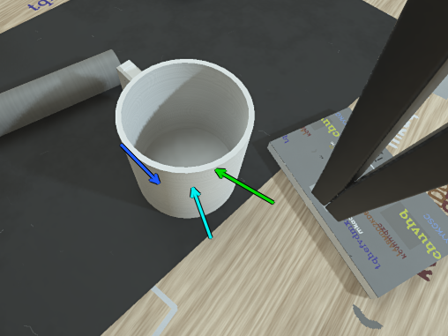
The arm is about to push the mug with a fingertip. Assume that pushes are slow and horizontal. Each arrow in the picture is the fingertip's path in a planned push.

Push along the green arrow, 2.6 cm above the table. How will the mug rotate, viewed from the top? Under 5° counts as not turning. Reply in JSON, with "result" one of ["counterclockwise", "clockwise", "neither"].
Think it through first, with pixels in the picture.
The push goes from (272, 202) to (216, 170).
In the picture, it goes mostly left.
The center of mass is at (181, 143). Projected to the push's height, it's at (181, 150).
The push's line passes through the center of mass.
Pushing left, through the center of mass, slides it with almost no turn.
Answer: {"result": "neither"}
